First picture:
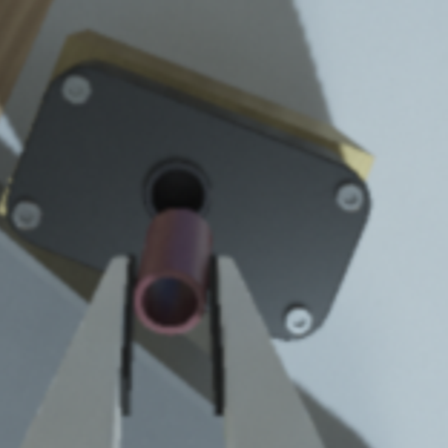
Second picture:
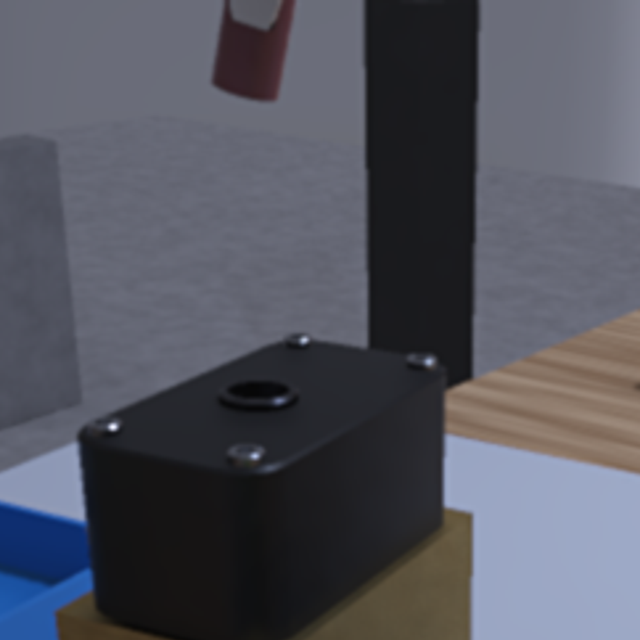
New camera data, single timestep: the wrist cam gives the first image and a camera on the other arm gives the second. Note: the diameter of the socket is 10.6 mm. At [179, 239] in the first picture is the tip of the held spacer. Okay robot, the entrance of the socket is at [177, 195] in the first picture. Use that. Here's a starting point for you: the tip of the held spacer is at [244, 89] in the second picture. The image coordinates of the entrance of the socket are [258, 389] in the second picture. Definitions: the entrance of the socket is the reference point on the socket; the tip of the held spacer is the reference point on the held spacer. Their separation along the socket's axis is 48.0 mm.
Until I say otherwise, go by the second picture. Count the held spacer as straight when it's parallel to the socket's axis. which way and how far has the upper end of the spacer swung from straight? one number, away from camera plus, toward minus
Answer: -6.9°
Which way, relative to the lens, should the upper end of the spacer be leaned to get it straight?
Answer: Away from the lens
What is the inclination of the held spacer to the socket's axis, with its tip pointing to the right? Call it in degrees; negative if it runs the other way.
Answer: -12.8
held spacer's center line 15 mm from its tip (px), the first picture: [172, 280]
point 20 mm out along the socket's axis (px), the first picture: [178, 211]
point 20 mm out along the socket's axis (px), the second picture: [252, 271]
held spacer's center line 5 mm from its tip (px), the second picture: [250, 57]
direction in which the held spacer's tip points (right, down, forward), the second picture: [-0.28, 0.82, 0.50]
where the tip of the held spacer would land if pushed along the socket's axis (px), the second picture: [258, 389]
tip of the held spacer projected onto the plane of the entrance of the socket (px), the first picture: [177, 196]
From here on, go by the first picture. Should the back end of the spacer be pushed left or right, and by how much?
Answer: Right, 3.8°
